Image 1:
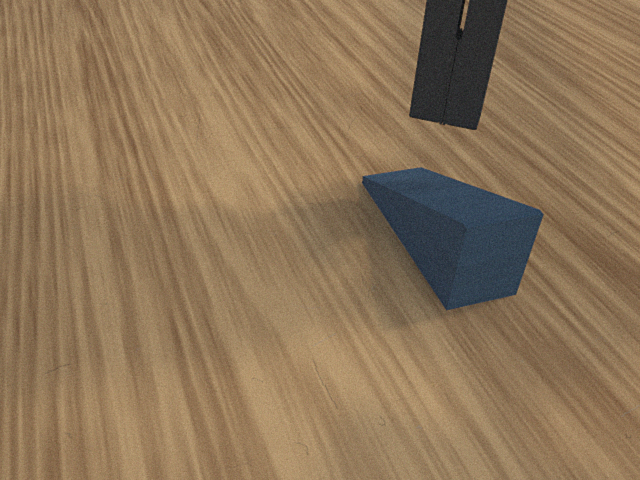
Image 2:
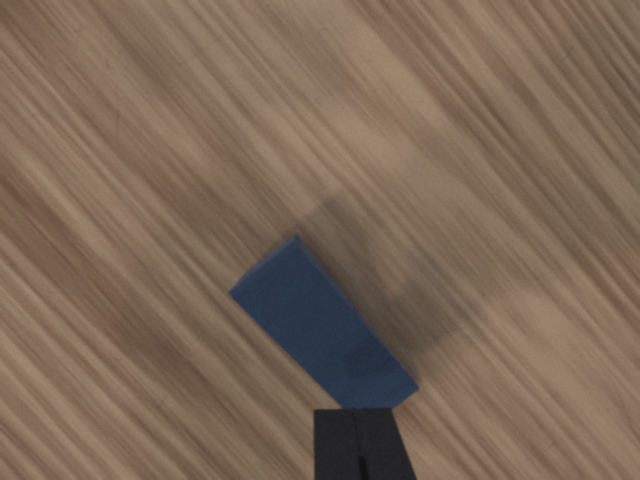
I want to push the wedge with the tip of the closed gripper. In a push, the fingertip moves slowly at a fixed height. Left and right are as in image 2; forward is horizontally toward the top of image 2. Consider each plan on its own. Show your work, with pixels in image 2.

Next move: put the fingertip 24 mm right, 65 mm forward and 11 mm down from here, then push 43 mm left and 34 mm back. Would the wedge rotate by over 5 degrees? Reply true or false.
Center of mass: (314, 317)
Path: (436, 185) to (284, 304)
Looking along the push, its line passes 10 mm right of the center of mass.
Pushing on the right turns it counterclockwise.
Answer: true

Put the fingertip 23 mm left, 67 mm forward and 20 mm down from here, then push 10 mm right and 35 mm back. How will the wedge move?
Center of mass: (314, 317)
Path: (272, 177) to (304, 293)
Looking along the push, its line passes 1 mm right of the center of mass.
That leaves almost no lever to turn it.
Answer: It slides along with almost no turn.
